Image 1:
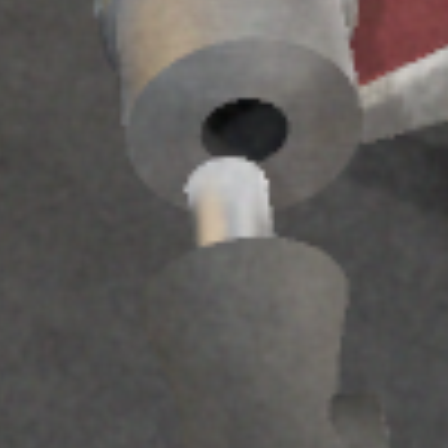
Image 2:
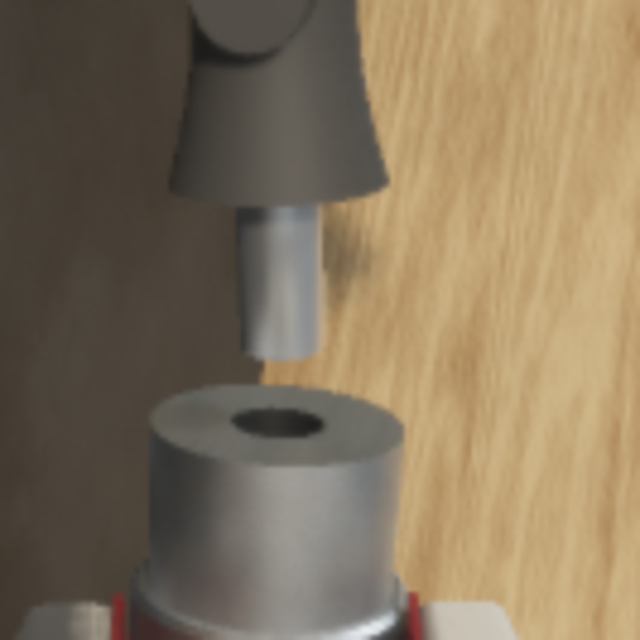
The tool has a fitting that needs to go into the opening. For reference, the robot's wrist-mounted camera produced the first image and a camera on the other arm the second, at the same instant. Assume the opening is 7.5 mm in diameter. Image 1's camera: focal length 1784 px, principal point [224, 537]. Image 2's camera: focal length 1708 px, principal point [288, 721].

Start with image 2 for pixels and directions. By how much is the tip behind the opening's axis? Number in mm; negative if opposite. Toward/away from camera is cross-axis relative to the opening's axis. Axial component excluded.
2.1
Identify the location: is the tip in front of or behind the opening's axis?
Behind
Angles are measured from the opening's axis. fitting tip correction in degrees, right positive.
-4.2
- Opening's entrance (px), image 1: [244, 132]
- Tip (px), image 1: [225, 183]
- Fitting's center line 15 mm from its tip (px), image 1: [247, 328]
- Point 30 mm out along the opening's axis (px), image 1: [284, 411]
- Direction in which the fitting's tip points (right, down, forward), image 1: [-0.11, -0.86, 0.49]
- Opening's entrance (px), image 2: [278, 422]
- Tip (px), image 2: [282, 348]
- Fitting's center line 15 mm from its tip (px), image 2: [277, 150]
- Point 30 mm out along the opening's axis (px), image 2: [299, 15]
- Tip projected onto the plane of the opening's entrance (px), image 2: [279, 414]
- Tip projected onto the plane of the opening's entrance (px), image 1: [219, 137]
